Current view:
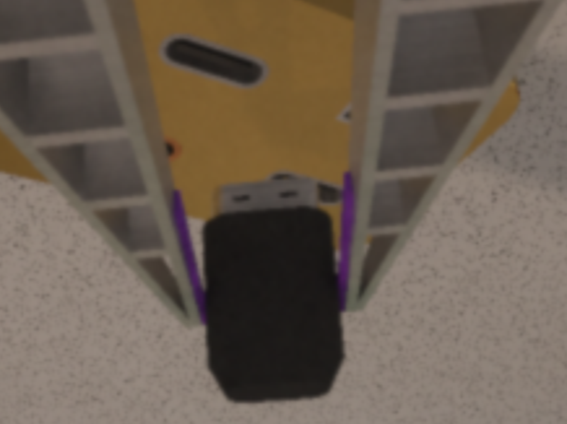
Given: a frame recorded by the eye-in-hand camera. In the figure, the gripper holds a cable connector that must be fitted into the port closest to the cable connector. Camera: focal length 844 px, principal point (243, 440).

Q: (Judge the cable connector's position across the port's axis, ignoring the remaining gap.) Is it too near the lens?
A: No

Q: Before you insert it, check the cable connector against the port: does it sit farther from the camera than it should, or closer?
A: Farther

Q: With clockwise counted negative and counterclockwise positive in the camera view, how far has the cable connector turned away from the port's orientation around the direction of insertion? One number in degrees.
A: +31°

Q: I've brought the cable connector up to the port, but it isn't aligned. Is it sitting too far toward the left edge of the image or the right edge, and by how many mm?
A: The right edge, 8.3 mm

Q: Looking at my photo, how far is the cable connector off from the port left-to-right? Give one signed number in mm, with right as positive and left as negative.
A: +8.3 mm
